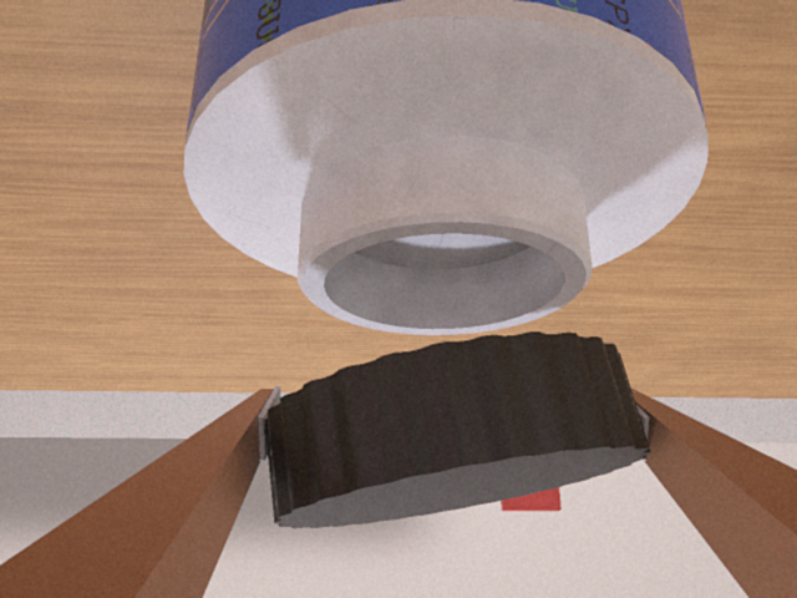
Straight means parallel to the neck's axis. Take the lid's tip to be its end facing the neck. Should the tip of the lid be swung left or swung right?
It should be swung right.
